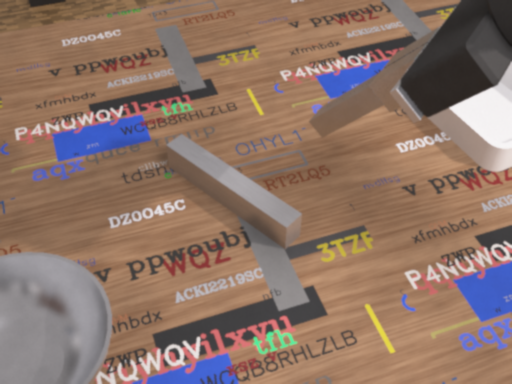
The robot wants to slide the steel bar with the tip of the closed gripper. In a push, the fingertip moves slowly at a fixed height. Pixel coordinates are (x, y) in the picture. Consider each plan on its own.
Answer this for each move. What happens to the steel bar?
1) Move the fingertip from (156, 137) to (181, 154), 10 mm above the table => It slides along with almost no turn.
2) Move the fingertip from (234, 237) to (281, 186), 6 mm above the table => It slides, and turns counterclockwise by about 45° (seen from above).
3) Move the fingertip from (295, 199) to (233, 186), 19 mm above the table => It slides, and turns clockwise by about 15° (seen from above).
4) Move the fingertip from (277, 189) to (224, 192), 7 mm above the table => It slides along with almost no turn.
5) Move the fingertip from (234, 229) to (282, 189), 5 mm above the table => It slides, and turns counterclockwise by about 40° (seen from above).
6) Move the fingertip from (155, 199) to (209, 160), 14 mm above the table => It slides, and turns clockwise by about 25° (seen from above).
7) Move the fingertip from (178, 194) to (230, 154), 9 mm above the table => It slides, and turns clockwise by about 40° (seen from above).
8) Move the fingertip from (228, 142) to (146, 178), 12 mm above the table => It slides, and turns counterclockwise by about 35° (seen from above).
